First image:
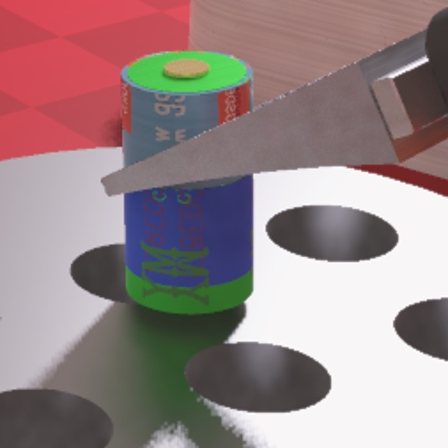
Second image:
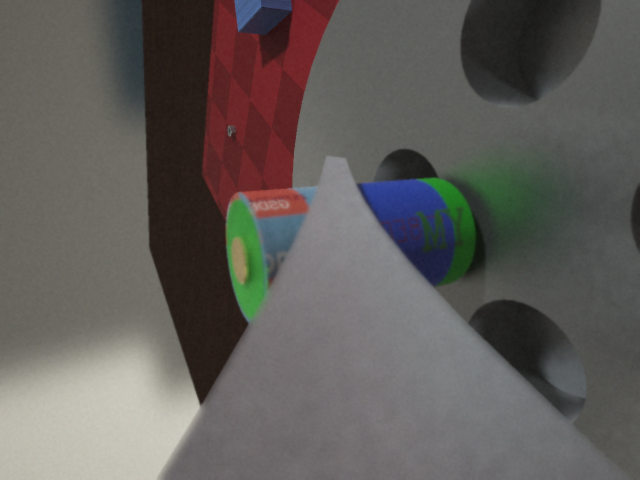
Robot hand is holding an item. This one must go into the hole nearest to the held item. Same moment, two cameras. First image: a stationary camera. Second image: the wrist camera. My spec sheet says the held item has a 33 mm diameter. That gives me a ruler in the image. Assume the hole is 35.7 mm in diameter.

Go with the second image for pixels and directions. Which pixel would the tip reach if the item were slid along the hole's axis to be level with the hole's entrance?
[441, 230]
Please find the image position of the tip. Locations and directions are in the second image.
[434, 231]
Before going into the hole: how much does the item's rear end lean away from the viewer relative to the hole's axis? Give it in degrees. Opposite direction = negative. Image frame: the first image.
2.4
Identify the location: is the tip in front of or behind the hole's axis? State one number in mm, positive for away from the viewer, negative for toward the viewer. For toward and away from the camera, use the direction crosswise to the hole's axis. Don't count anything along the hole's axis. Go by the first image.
-12
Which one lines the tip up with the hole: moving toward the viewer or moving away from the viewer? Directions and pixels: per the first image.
Away
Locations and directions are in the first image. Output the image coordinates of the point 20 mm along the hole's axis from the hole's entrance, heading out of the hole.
[139, 206]
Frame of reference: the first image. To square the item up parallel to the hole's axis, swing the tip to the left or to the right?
Left
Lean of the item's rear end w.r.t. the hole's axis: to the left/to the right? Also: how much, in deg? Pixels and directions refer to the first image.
Left, 3.4°
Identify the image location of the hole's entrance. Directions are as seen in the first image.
[136, 272]
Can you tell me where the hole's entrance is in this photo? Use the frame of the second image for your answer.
[404, 201]
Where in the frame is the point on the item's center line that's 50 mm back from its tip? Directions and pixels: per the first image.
[187, 111]
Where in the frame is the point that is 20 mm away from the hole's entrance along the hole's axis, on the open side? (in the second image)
[356, 208]
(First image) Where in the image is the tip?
[189, 287]
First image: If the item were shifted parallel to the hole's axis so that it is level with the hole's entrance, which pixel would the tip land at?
[189, 297]
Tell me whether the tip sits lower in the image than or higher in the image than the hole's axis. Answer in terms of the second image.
Lower
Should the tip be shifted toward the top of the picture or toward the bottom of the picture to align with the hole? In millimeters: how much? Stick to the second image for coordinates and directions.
Up, 11 mm
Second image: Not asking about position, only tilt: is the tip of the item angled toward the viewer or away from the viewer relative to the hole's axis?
Toward
